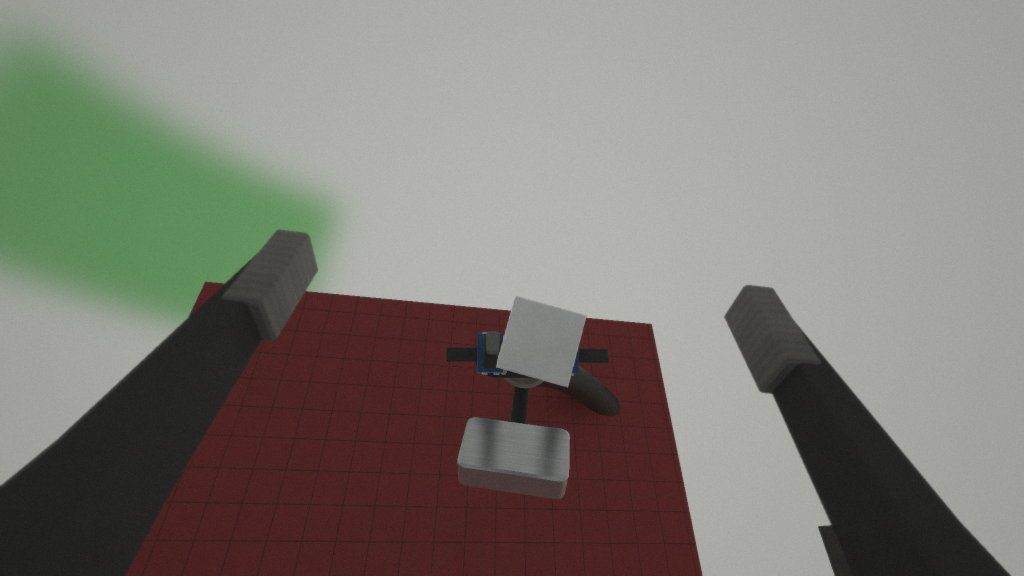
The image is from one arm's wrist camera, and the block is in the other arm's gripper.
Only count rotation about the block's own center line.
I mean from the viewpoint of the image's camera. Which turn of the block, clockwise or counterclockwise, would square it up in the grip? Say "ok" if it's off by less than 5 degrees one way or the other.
Counterclockwise
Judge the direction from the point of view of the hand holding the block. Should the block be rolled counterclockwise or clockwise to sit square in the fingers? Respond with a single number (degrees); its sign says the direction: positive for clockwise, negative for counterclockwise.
15
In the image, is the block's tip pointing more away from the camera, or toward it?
Toward
